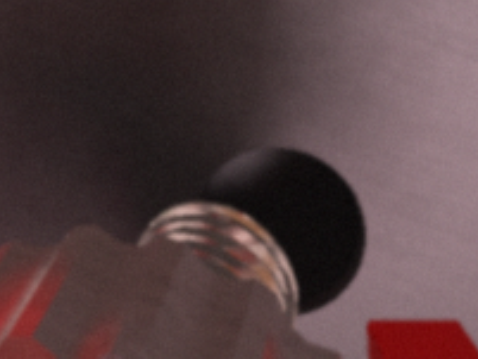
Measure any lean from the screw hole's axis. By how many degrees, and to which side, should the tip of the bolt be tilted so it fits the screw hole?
17° to the left

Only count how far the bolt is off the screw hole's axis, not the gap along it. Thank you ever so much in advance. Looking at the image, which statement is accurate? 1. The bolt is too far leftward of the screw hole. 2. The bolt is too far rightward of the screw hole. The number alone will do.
1

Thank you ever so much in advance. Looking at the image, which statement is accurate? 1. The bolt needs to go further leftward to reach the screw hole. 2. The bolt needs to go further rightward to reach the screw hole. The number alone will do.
2

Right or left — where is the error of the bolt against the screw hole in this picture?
Left
